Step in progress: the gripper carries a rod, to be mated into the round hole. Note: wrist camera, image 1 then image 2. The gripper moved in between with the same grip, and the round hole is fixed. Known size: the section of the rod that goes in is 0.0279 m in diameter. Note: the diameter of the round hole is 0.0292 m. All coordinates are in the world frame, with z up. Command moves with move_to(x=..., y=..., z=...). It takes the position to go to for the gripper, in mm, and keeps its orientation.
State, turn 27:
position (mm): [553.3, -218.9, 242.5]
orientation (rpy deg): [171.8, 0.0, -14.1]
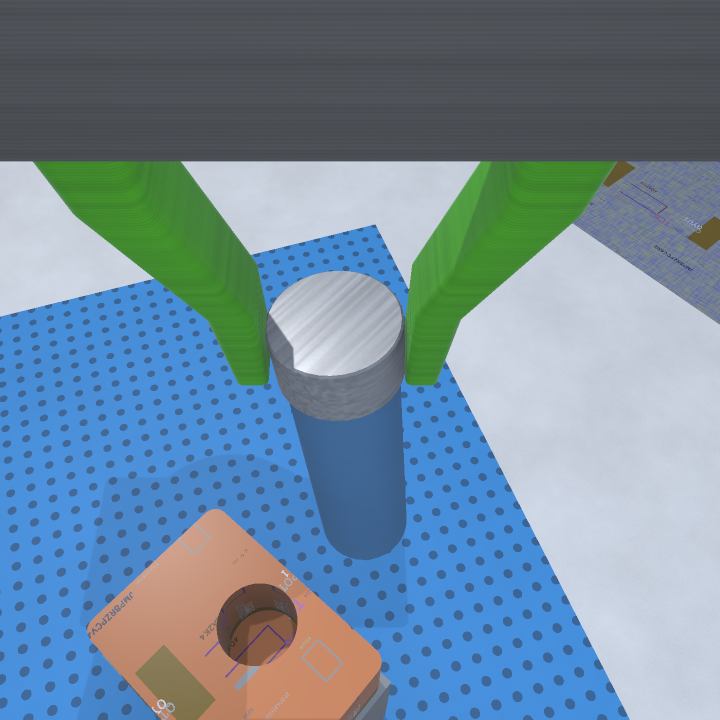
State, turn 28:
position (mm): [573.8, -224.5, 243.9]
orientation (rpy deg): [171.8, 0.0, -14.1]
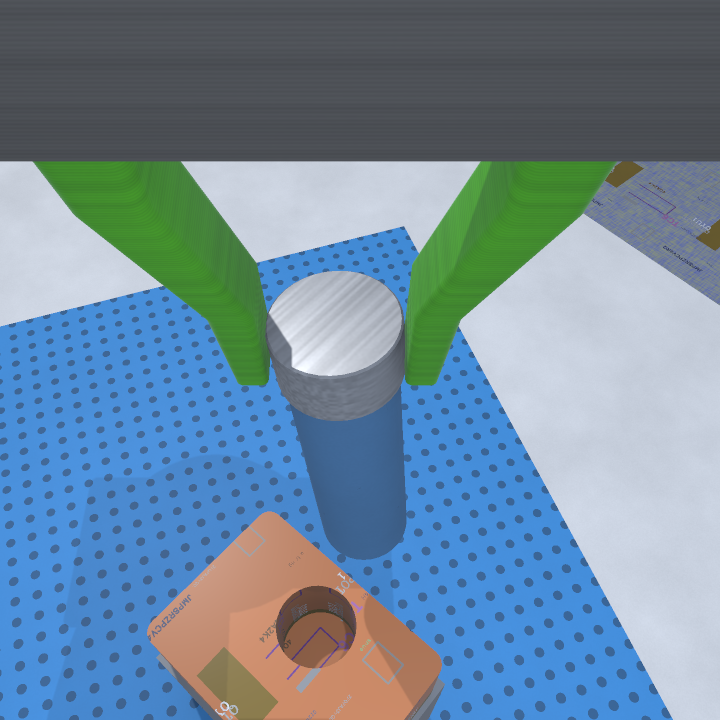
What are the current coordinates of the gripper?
[573.8, -224.5, 243.9]
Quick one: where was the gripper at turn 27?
[553.3, -218.9, 242.5]
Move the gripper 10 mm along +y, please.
move_to(x=573.8, y=-214.5, z=243.9)
